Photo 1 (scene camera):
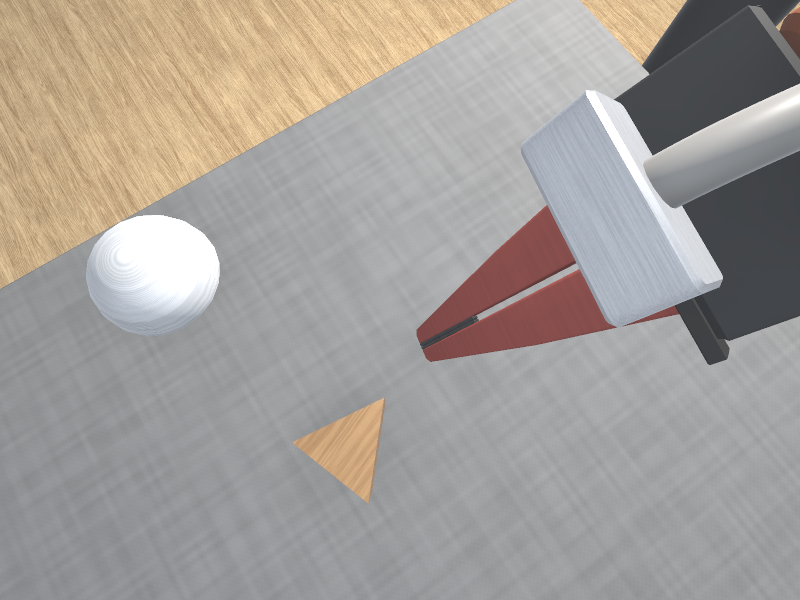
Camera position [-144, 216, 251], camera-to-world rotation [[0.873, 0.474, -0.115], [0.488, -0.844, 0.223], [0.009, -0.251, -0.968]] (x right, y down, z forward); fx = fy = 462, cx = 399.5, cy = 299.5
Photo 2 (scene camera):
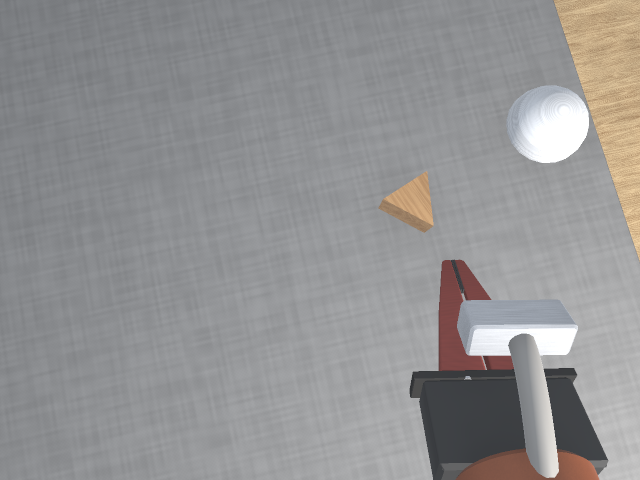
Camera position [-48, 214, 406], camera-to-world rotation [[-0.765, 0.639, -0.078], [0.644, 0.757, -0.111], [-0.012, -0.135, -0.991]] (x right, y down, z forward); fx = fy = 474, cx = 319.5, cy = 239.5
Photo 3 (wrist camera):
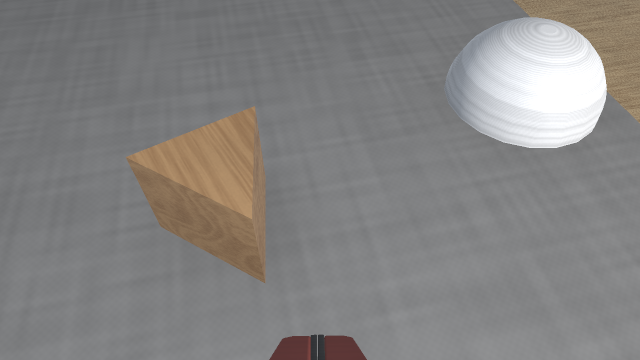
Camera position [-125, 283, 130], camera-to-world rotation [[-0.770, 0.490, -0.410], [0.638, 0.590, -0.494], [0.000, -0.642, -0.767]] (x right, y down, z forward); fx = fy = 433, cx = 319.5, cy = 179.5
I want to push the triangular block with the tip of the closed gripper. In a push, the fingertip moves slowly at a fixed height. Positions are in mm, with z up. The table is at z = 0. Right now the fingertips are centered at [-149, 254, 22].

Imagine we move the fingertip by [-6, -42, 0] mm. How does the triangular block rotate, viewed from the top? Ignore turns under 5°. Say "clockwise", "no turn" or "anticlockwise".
no turn

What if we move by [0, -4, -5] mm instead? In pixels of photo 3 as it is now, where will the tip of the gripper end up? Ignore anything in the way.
[307, 337]
